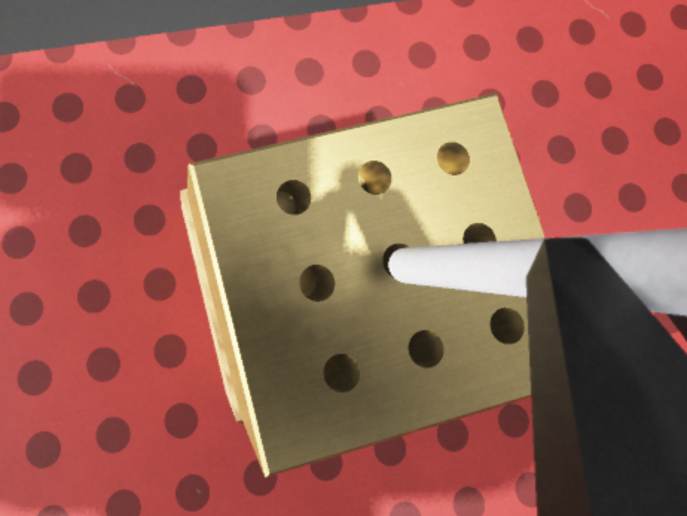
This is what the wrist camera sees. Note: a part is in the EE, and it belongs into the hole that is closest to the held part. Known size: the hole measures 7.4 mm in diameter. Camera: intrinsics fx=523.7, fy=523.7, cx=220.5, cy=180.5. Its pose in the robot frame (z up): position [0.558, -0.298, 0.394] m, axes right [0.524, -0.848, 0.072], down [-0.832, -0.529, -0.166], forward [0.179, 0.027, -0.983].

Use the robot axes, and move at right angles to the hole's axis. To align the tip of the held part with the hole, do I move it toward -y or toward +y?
-y
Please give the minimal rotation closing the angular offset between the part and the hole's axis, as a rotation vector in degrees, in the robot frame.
[3, 3, 0]
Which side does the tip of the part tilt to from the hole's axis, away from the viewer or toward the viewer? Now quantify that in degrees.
3.8° away
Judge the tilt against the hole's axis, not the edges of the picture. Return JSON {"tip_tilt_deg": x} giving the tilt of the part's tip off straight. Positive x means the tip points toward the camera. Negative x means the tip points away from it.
{"tip_tilt_deg": -3.8}
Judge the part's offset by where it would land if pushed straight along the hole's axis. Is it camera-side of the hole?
Yes.
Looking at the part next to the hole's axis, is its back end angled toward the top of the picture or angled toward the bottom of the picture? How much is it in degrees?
0.8° down
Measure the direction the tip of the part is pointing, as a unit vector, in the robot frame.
[0.05, -0.05, -1.00]
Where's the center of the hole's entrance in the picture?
x=399, y=261
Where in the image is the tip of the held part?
x=406, y=265
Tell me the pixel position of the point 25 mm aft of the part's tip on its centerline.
x=467, y=266
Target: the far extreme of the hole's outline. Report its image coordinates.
x=417, y=260
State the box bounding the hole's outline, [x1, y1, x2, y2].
[382, 243, 417, 279]
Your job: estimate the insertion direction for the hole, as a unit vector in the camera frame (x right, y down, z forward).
[-0.07, 0.17, 0.98]
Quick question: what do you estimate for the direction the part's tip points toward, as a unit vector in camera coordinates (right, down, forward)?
[-0.01, 0.15, 0.99]
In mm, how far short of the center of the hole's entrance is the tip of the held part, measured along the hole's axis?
7.1 mm
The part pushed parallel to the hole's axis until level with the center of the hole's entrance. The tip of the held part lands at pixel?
x=391, y=265
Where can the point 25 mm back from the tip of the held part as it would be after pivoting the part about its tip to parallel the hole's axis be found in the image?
x=478, y=264
